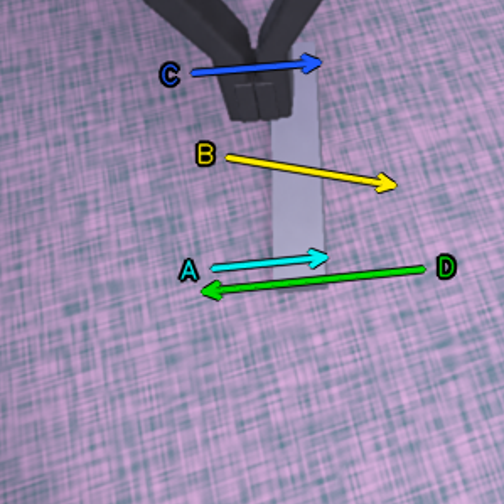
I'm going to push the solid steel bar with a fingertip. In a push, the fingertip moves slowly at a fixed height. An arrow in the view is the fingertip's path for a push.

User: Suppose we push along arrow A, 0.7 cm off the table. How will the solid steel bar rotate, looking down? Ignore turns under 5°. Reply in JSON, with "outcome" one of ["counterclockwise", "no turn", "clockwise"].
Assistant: {"outcome": "counterclockwise"}
